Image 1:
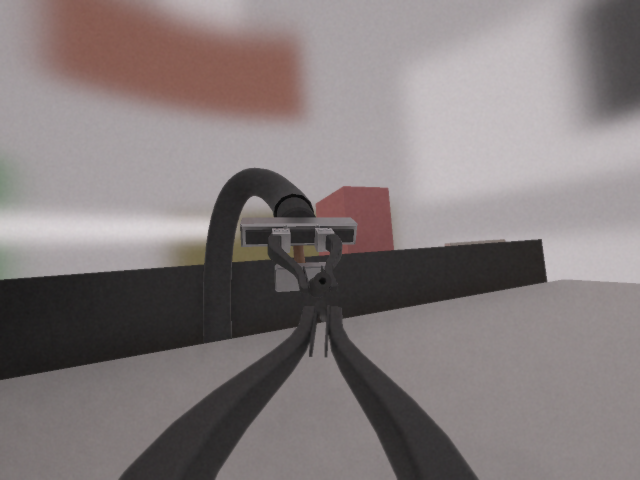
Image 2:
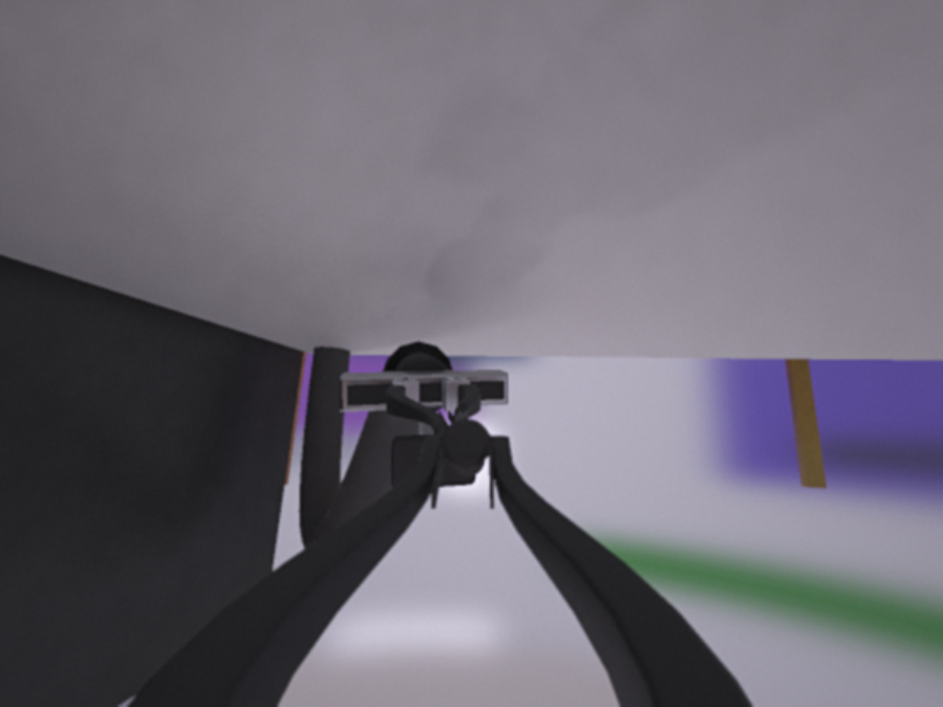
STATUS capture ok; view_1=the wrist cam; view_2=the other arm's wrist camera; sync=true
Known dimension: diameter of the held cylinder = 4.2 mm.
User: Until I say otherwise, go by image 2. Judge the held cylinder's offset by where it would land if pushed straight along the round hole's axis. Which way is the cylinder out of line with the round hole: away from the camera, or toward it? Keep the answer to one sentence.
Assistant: It is out of line away from the camera.

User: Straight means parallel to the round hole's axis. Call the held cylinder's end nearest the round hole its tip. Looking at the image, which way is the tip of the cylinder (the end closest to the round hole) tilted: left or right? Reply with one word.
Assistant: right

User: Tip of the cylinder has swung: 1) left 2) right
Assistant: 2
